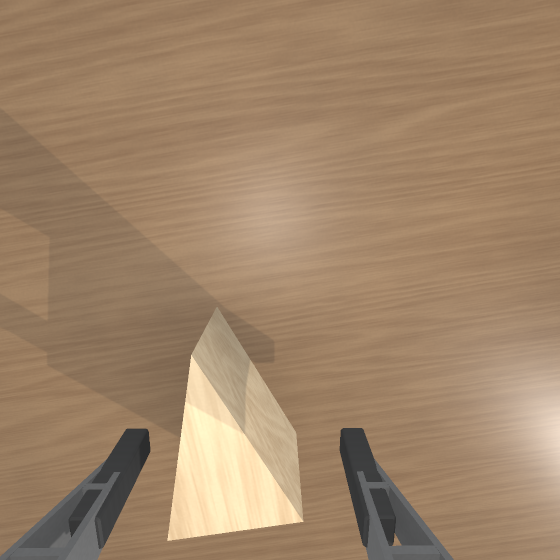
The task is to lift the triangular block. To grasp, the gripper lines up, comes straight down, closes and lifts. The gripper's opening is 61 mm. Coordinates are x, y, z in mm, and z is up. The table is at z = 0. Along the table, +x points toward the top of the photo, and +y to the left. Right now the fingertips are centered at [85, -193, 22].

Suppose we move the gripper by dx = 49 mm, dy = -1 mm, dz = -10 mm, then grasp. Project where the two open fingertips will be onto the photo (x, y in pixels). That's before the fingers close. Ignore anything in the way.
[149, 283] and [342, 284]

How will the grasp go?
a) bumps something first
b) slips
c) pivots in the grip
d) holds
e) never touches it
e
